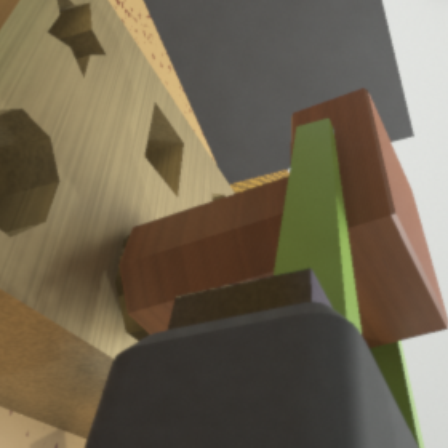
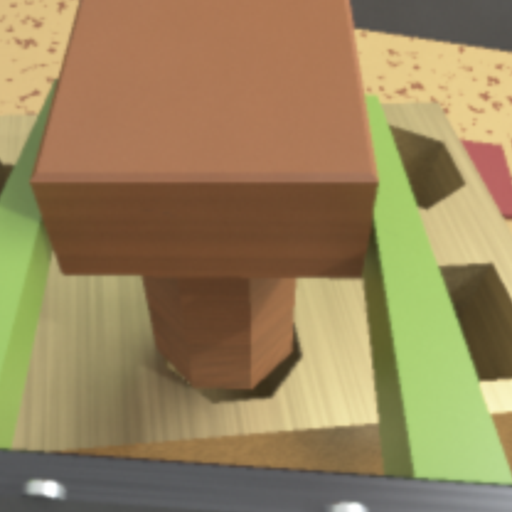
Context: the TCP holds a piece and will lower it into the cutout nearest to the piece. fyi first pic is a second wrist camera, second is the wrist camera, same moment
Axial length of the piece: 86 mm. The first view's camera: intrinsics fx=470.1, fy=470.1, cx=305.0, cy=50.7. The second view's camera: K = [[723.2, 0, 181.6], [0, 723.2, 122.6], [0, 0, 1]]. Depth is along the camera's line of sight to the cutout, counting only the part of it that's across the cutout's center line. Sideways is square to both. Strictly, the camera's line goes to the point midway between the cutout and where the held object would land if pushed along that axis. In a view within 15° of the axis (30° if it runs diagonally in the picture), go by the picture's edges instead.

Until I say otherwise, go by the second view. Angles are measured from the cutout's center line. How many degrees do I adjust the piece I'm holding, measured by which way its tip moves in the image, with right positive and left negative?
-7°

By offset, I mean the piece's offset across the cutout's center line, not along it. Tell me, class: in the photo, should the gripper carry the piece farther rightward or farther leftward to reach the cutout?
It should carry it farther rightward.

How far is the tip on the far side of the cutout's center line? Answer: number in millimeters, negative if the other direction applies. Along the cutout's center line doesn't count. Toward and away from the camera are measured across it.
0.3

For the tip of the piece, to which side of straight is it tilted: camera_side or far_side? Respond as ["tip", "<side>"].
["tip", "far_side"]

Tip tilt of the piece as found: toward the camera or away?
As found, the tip is tilted 4° away from the camera.

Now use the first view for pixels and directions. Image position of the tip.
(155, 275)

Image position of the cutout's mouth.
(146, 283)

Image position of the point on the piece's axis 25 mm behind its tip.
(222, 254)

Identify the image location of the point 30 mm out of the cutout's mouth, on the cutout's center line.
(232, 262)

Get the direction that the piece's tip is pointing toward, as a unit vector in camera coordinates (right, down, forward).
[-0.92, 0.35, 0.19]

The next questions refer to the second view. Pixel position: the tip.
(223, 324)

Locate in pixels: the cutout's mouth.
(230, 335)

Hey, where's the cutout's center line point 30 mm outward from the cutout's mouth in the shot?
(244, 265)

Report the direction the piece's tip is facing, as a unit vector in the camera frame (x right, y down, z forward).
[0.07, 0.70, 0.71]

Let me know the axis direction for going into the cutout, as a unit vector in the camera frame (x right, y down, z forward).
[-0.06, 0.73, 0.68]

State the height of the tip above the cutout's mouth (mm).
4.0

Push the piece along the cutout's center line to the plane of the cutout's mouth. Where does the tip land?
(222, 332)

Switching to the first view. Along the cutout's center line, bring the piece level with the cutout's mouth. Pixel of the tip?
(143, 277)

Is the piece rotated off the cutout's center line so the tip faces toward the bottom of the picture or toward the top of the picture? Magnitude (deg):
2 degrees down
